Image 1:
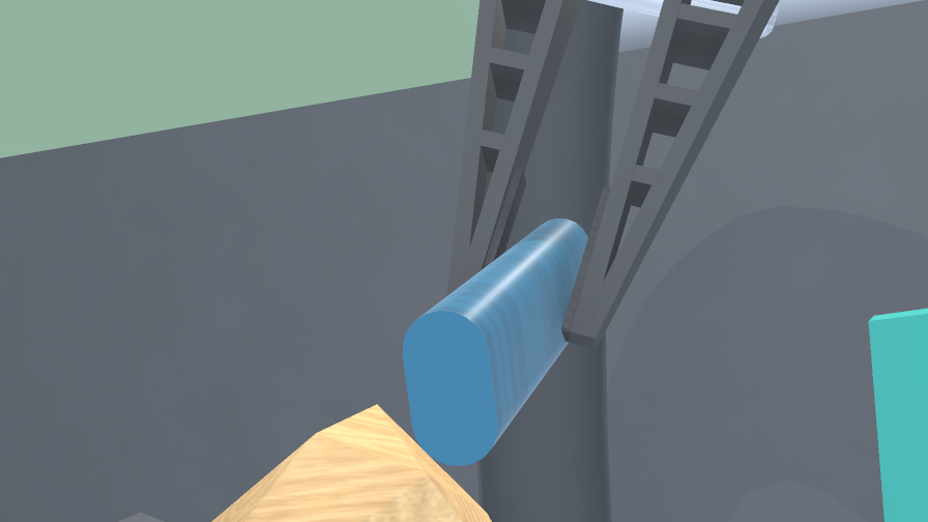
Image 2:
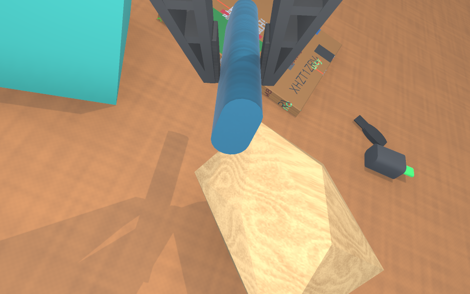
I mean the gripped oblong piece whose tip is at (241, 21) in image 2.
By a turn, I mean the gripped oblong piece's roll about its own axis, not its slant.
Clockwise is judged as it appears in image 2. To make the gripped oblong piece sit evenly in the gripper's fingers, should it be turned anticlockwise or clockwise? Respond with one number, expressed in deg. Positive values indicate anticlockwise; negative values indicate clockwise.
19

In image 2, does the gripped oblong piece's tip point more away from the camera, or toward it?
away
